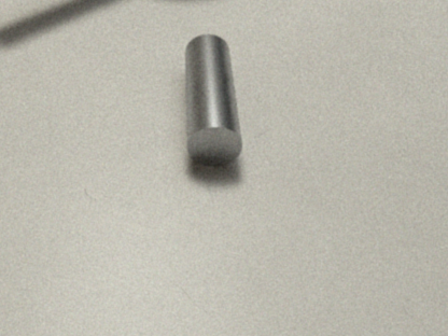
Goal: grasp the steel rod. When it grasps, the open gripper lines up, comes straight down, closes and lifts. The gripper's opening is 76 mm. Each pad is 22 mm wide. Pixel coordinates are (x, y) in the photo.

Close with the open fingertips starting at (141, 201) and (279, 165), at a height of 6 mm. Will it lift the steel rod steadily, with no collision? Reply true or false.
false
